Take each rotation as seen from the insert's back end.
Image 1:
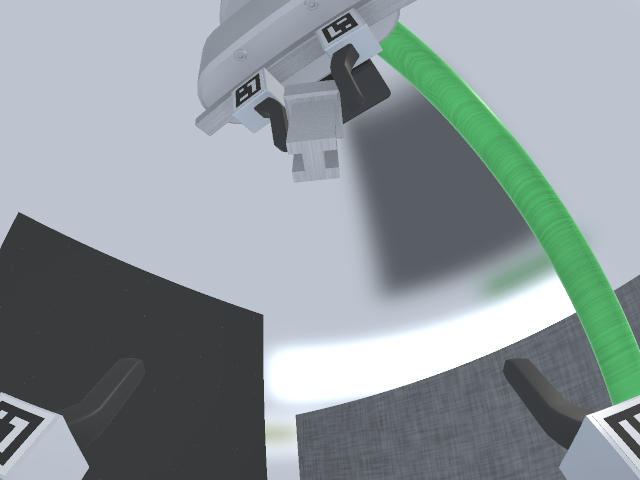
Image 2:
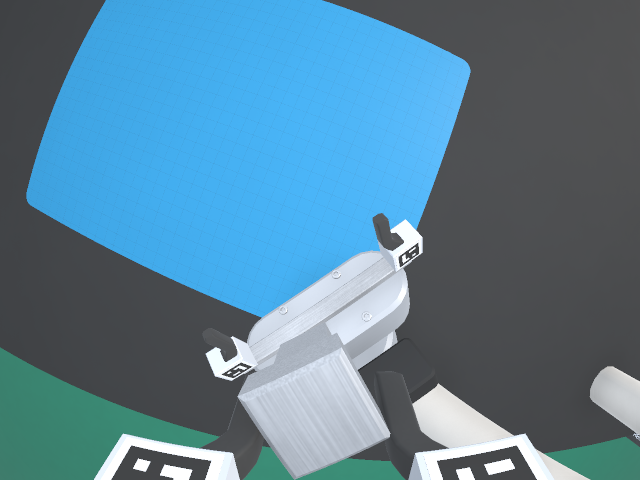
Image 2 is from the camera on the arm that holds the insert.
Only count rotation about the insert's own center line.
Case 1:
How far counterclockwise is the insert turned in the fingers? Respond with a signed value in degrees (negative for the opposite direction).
28
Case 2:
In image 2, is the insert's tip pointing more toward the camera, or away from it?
away
